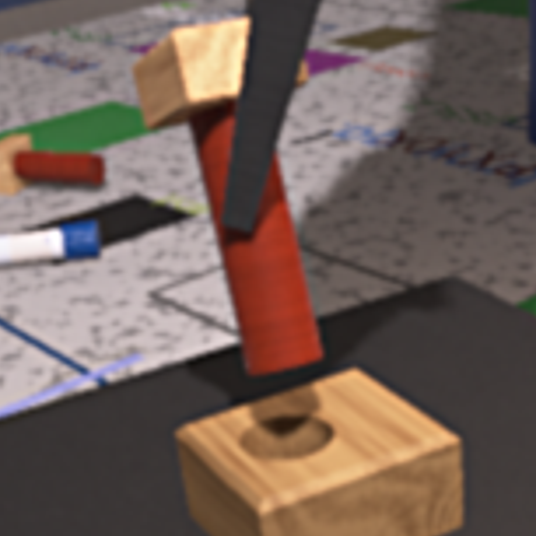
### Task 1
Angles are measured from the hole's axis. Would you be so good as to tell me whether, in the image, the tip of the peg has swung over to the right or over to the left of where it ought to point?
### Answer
It has swung 6° over to the right.

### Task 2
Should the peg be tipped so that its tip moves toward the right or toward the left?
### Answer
Its tip should move toward the left.

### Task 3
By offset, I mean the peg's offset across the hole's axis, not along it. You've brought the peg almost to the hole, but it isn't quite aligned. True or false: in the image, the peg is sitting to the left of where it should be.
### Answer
False

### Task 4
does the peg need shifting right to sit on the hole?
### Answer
no

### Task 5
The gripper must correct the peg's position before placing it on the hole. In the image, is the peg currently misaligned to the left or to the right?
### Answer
To the right

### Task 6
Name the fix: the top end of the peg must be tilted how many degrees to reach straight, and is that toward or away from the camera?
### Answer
21 degrees toward the camera

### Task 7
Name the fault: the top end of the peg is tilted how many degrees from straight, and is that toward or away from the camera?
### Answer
21 degrees away from the camera

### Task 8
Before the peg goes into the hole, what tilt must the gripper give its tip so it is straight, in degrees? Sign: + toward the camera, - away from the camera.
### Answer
-21°
